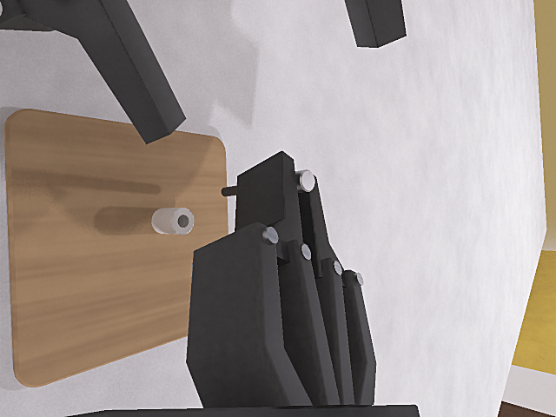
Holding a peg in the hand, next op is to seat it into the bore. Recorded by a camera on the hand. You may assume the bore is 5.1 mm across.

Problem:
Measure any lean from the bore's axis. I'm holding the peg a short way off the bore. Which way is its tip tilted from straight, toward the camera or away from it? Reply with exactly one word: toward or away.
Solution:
away
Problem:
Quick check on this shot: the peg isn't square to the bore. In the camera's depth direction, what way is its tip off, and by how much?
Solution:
Away from the camera, 5°
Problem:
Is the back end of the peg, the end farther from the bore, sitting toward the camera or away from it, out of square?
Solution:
Toward the camera
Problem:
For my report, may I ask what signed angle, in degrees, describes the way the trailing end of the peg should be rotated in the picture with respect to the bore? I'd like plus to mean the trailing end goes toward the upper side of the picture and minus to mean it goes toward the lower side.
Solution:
-2°
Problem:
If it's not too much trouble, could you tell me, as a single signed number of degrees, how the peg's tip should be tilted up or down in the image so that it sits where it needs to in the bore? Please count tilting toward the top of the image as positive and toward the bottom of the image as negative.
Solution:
+2°
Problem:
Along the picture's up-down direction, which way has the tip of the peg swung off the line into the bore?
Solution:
Downward
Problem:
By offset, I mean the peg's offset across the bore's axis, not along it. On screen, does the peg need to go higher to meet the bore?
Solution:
No
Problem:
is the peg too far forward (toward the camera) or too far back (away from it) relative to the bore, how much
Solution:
too far back, 21.1 mm
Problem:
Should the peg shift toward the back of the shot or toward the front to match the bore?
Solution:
Toward the front
